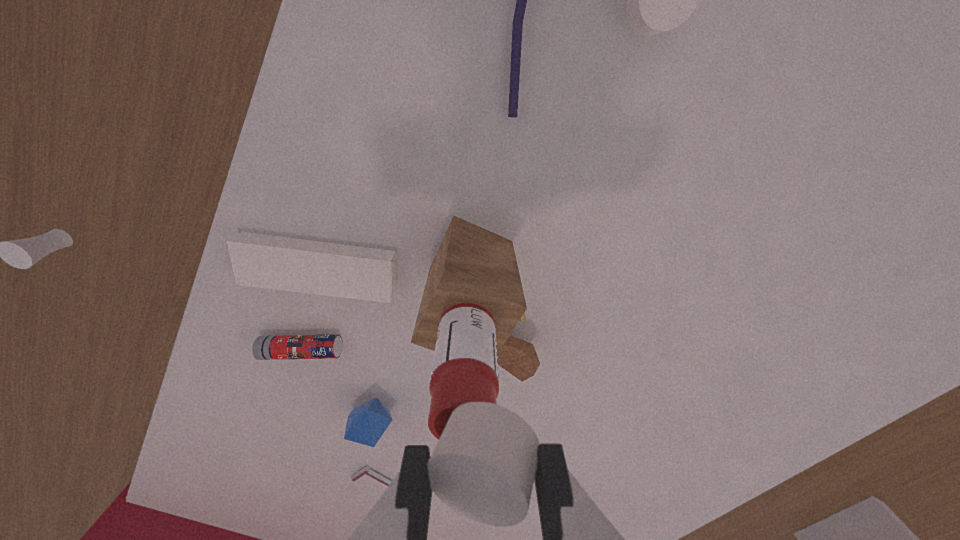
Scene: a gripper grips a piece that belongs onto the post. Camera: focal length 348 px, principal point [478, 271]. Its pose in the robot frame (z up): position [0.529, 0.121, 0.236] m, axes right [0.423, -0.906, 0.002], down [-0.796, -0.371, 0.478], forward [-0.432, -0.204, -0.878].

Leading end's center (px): [493, 436]
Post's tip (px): [462, 425]
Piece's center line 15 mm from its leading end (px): [479, 477]
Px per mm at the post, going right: 2.5
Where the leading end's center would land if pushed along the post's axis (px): [491, 400]
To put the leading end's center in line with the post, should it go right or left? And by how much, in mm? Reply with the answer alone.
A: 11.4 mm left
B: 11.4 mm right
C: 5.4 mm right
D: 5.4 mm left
A
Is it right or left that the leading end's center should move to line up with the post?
Left
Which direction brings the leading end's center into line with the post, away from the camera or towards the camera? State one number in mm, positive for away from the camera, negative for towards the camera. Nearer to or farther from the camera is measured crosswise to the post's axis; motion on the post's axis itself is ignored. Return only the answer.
14.6
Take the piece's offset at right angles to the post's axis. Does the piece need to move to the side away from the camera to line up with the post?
Yes
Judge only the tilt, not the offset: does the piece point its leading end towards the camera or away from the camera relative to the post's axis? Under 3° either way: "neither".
neither
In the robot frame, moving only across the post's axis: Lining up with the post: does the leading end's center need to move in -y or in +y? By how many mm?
+y, 4.2 mm
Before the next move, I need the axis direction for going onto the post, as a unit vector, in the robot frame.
[0.00, 0.00, -1.00]
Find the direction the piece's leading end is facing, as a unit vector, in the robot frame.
[0.13, -0.30, -0.95]
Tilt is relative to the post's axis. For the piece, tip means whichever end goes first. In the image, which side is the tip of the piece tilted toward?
Right
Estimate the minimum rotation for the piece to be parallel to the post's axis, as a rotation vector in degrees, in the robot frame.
[17, 8, 0]
